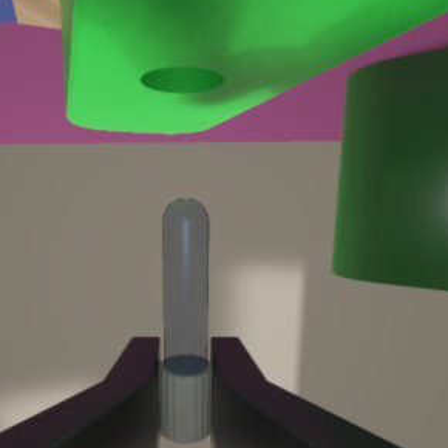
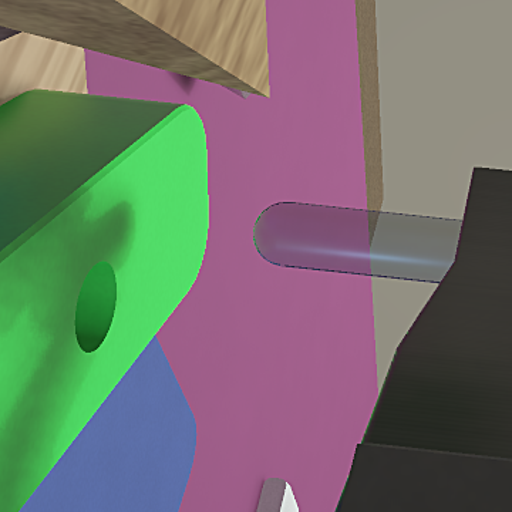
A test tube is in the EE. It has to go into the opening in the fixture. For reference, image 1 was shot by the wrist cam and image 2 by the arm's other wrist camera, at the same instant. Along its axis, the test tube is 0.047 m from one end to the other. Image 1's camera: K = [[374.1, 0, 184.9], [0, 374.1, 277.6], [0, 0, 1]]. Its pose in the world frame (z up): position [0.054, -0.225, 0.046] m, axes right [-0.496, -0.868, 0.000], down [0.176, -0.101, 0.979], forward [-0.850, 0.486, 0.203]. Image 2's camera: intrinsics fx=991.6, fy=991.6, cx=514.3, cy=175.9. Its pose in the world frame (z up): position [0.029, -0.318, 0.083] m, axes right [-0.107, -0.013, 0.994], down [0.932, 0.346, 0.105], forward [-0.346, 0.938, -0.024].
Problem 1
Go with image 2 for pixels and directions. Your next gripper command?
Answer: Shift the test tube 12 mm toward the bottom of the picture and 10 mm to the near side. Then push it straight in.
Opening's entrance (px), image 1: (182, 81)
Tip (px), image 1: (185, 198)
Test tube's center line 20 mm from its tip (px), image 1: (185, 303)
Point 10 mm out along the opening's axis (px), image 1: (182, 159)
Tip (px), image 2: (254, 230)
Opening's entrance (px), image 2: (96, 306)
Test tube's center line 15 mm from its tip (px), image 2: (365, 242)
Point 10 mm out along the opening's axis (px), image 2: (177, 315)
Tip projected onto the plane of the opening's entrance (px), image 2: (143, 218)
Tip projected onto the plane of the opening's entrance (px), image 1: (185, 109)
